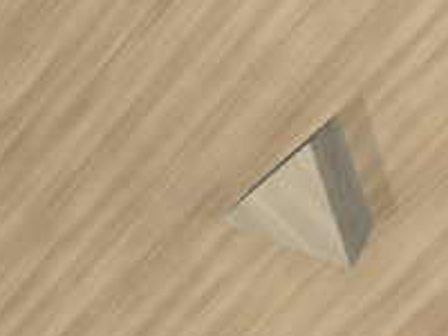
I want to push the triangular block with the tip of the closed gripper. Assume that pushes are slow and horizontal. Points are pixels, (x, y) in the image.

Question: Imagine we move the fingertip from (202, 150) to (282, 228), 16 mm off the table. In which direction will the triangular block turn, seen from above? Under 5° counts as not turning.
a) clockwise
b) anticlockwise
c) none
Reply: b
